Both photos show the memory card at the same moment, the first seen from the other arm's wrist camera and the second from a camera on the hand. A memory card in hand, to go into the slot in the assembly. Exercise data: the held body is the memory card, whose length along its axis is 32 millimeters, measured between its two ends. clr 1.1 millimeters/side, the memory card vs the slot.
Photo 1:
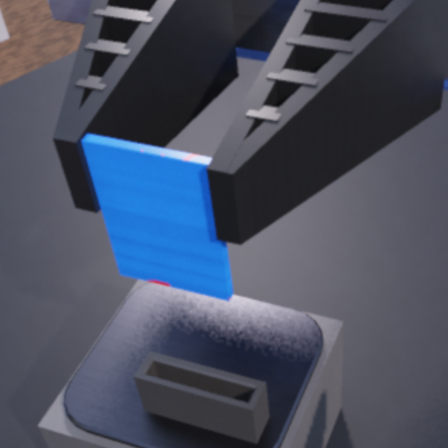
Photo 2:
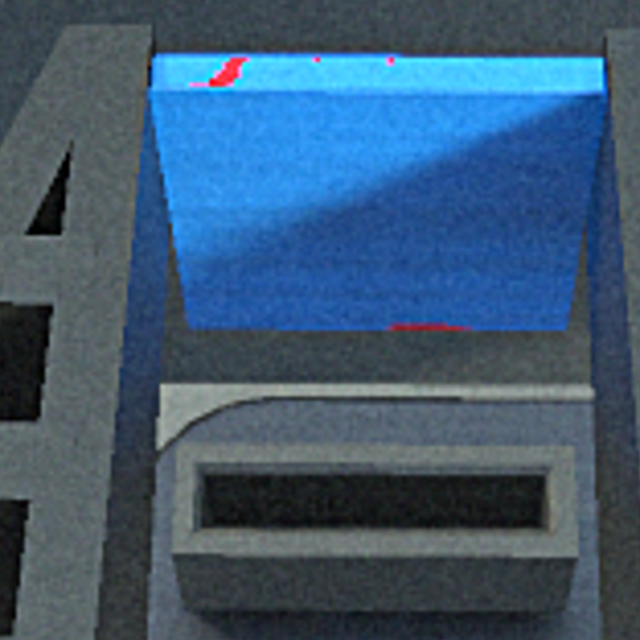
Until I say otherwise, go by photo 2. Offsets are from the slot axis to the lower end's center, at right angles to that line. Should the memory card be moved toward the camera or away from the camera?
toward the camera
